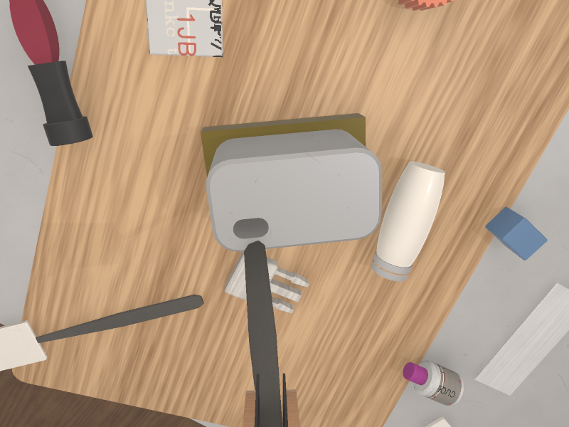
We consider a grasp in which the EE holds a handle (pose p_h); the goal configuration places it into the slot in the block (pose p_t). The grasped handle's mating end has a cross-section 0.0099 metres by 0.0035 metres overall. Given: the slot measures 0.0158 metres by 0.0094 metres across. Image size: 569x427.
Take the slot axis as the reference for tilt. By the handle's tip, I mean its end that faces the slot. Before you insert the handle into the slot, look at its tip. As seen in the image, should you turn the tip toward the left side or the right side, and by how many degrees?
The right side, 2.2 degrees

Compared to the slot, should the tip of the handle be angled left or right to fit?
Right.

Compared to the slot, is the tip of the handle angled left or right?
Left.

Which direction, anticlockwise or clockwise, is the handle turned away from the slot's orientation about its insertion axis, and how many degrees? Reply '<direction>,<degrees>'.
anticlockwise,17.6

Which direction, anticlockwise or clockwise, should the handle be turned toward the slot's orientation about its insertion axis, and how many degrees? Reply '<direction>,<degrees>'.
clockwise,17.6

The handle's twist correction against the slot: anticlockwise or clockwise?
The twist correction is clockwise.

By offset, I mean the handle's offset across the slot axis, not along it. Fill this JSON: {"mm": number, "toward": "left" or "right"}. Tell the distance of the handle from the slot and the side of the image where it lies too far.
{"mm": 1, "toward": "right"}

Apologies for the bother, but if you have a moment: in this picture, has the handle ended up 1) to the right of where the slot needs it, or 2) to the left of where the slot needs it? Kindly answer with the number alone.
1

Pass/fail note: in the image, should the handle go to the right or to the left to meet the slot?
To the left

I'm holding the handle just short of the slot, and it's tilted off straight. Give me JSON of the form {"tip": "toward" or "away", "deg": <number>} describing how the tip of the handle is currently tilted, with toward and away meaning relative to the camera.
{"tip": "toward", "deg": 11.0}

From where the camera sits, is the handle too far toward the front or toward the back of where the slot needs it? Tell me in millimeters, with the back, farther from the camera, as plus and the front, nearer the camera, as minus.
+8 mm

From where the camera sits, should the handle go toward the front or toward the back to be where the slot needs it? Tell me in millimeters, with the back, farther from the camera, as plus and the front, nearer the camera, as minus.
-8 mm
